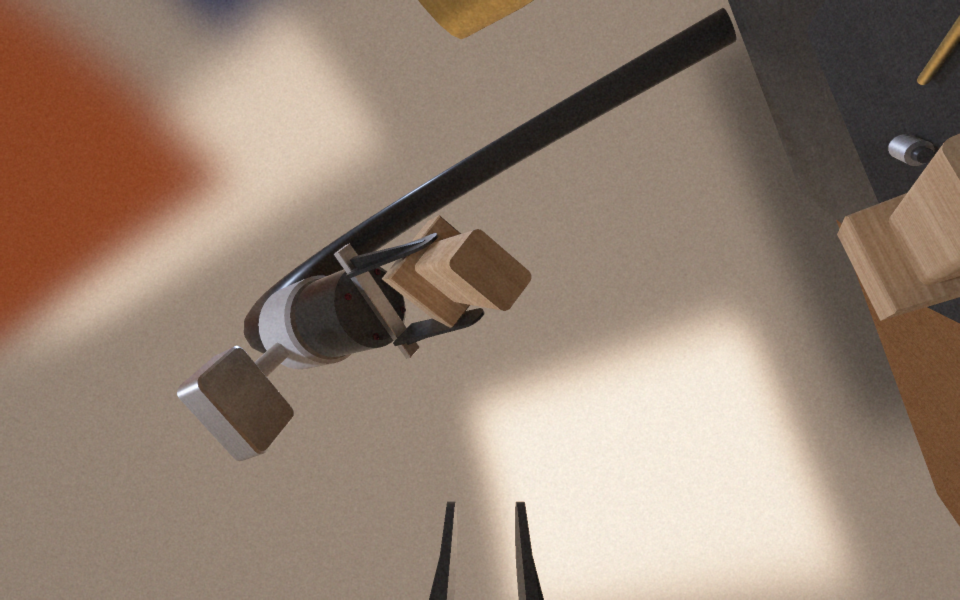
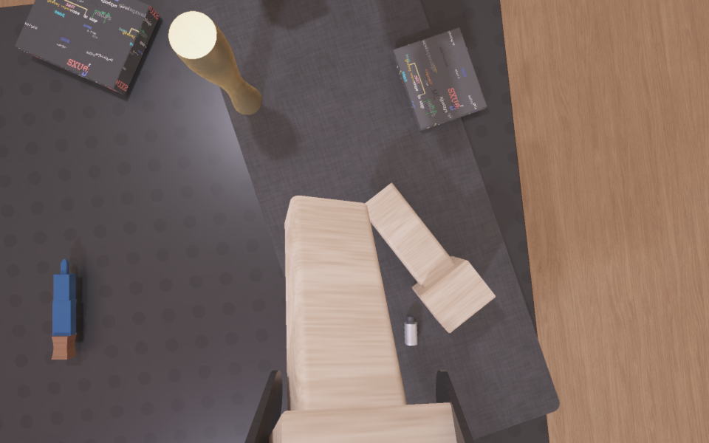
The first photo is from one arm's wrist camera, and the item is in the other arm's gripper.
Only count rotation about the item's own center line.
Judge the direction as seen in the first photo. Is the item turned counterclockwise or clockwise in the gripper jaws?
counterclockwise

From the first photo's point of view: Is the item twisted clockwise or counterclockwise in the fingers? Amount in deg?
counterclockwise, 18°

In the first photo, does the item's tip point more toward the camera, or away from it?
toward
